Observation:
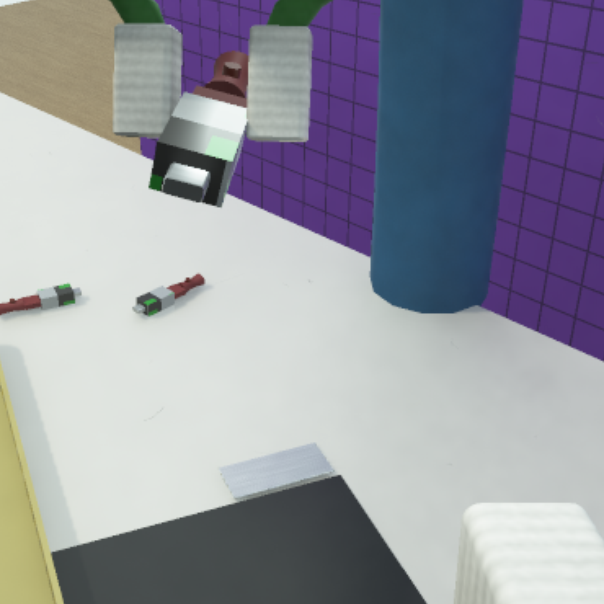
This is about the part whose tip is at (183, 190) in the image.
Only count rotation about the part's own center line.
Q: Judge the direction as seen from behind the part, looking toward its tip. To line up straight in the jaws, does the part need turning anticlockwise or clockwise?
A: clockwise
